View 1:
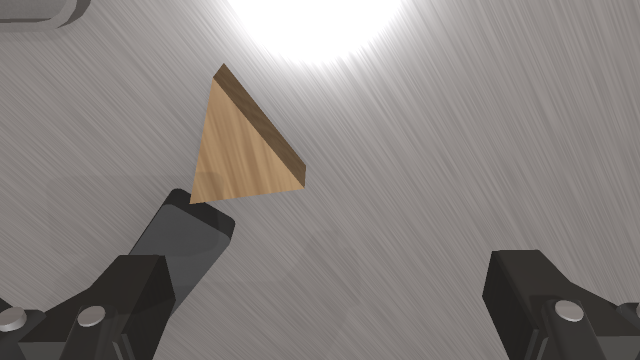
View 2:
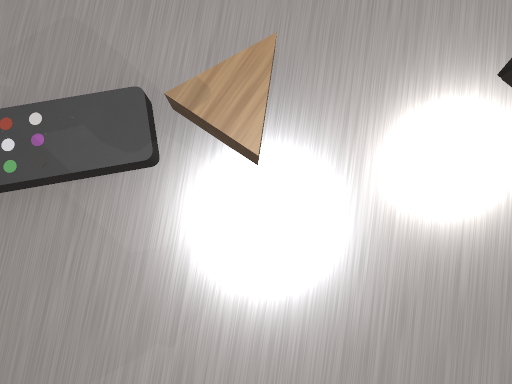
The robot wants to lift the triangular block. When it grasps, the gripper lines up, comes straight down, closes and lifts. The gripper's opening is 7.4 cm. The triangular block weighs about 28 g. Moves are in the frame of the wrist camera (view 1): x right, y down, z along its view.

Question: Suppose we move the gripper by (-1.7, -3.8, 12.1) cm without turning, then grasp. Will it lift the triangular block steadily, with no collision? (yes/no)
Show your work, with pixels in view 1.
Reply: Open fingertips: (219, 150) and (363, 148)
Their height above the table: 1.3 cm
Way in: a finger hits the triangular block at (216, 172).
Answer: no

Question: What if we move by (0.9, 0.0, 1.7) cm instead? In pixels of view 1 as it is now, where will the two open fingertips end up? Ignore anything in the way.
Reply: (226, 264) and (497, 260)

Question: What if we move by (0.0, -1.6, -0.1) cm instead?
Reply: (169, 212) and (488, 207)

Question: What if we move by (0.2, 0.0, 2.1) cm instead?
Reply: (203, 261) and (464, 257)

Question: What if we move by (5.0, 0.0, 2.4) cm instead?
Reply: (369, 259) and (626, 256)

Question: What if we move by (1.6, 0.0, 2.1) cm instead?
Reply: (250, 261) and (513, 258)

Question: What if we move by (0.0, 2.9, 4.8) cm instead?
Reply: (218, 329) and (432, 327)
